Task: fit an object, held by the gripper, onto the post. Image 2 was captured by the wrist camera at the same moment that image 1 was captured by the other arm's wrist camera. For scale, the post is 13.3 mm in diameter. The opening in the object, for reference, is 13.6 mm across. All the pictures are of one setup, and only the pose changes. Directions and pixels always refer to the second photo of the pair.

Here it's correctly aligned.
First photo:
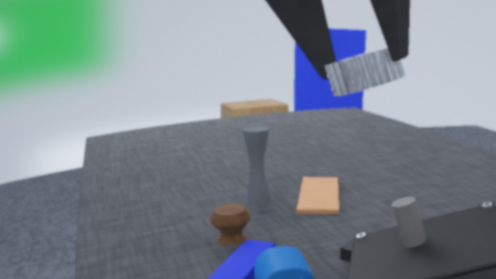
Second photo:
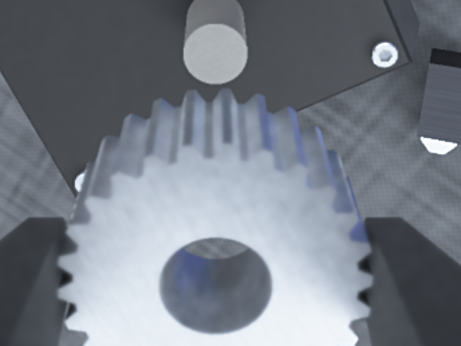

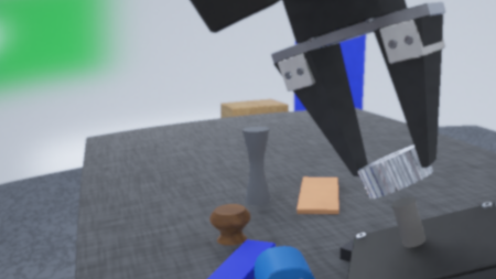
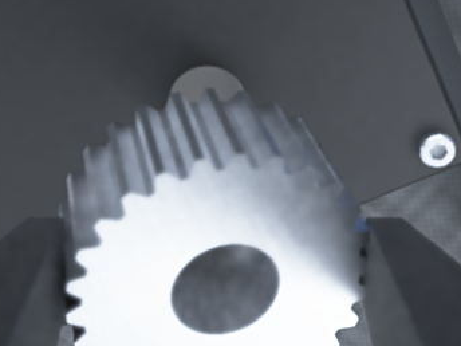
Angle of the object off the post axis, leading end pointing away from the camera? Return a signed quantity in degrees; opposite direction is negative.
-5

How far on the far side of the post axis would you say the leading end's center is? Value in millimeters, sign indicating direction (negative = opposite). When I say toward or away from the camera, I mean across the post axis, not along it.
1.7
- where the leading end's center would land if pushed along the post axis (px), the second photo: (200, 178)

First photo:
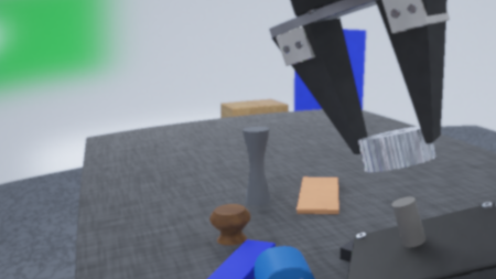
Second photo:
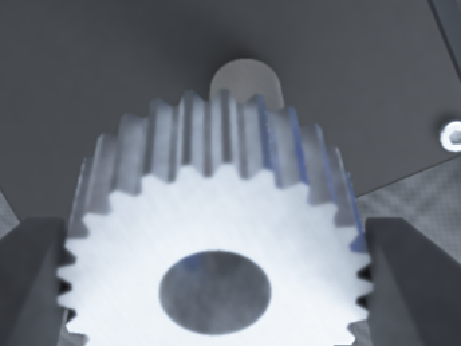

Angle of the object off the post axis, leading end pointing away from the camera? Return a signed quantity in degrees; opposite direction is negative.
-8

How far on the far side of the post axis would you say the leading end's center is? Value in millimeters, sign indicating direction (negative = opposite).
-2.5
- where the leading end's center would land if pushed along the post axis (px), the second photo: (214, 137)

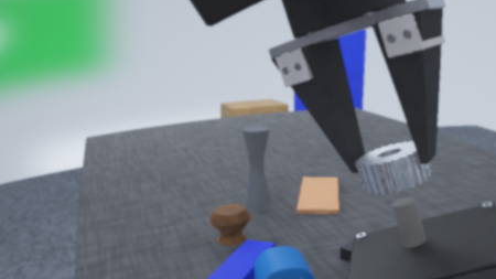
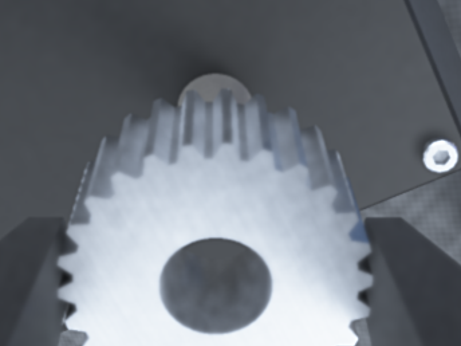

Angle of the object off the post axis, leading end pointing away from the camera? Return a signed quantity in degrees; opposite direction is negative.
0

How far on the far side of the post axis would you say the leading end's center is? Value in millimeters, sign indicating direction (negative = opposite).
0.0
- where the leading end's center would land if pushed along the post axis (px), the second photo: (215, 174)

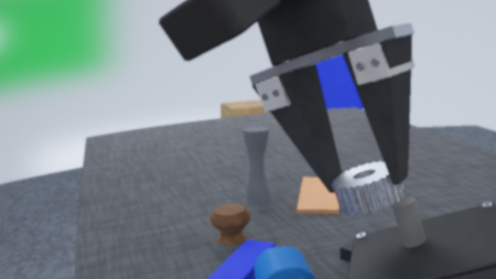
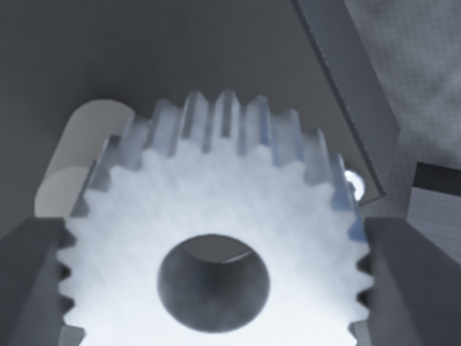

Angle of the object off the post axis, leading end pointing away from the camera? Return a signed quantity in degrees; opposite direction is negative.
1

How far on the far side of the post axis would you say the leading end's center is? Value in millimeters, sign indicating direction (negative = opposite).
-3.4
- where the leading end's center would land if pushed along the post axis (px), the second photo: (218, 209)
